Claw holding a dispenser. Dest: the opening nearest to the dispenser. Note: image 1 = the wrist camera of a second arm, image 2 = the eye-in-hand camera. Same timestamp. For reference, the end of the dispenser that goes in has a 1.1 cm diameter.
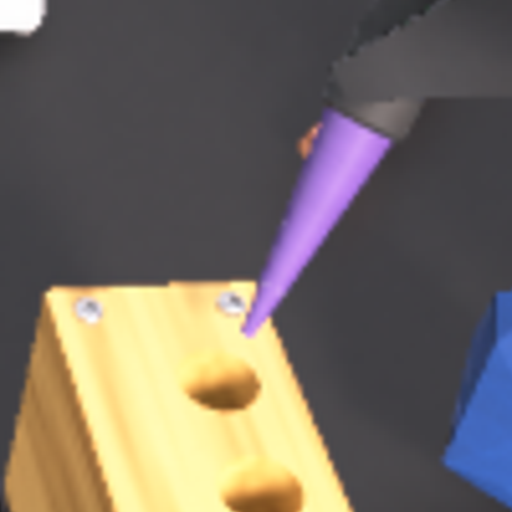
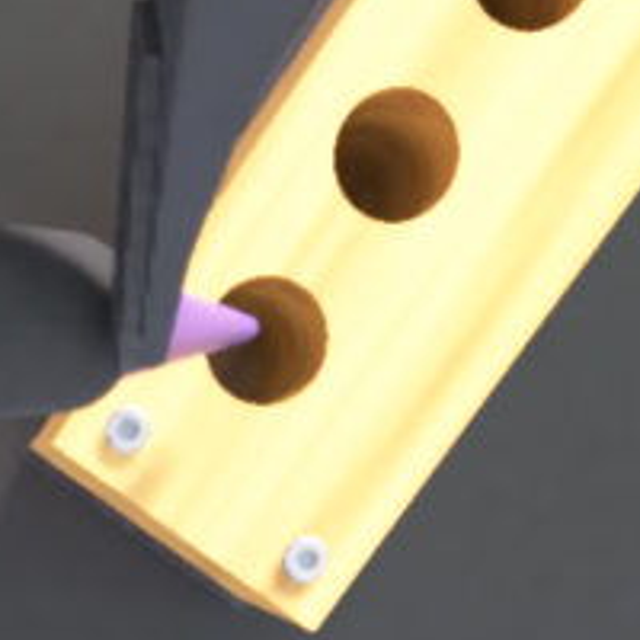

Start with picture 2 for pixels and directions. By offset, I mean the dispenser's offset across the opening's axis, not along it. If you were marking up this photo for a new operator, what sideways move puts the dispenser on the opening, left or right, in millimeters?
Right, 3.4 mm
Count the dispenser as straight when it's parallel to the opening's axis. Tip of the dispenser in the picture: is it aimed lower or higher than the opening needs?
higher
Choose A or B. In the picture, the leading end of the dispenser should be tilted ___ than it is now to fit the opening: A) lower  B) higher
A
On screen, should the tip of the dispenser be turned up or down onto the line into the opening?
down
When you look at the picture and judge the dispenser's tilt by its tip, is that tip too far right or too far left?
The tip is too far right.
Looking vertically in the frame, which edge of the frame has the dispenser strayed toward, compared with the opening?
The top edge
